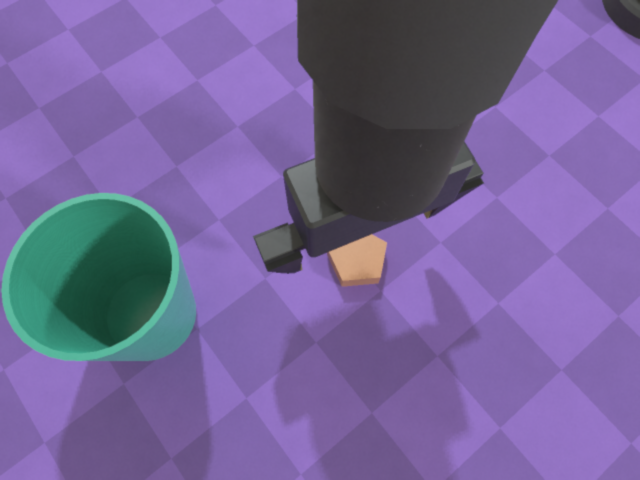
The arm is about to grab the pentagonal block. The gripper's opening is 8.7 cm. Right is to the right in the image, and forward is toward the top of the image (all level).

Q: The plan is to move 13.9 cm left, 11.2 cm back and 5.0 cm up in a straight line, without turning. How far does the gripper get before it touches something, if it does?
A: About 4.8 cm
